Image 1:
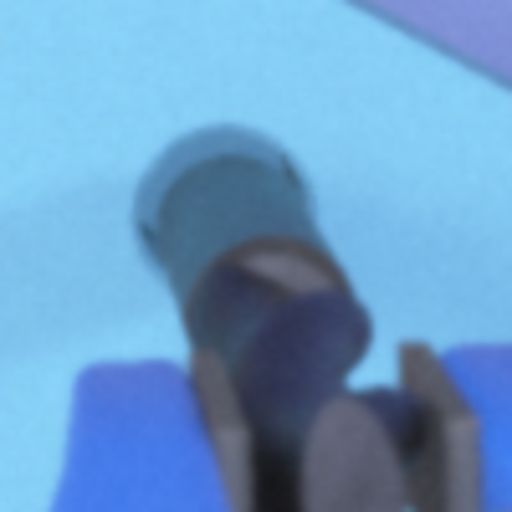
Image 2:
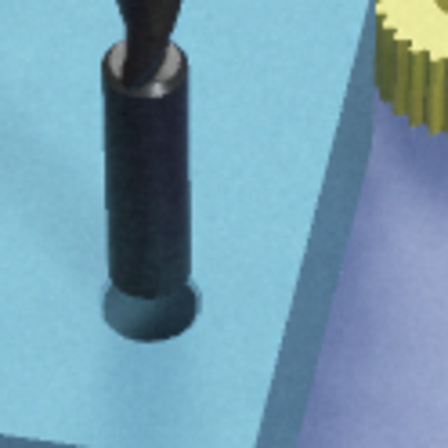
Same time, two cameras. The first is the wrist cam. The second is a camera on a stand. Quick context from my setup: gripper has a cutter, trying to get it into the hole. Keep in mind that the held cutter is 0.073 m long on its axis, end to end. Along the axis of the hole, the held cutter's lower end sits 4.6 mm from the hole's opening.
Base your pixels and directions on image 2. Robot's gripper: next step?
It's lined up and straight, so slide it straight in.
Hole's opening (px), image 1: [225, 216]
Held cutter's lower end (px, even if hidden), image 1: [229, 226]
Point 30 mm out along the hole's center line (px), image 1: [264, 303]
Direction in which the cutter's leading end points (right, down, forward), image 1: [-0.07, -0.14, 0.99]
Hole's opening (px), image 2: [149, 302]
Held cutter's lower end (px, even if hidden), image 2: [149, 273]
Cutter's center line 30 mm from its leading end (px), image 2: [145, 78]
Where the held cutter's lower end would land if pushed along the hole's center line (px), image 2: [150, 302]
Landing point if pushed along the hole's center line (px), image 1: [224, 214]
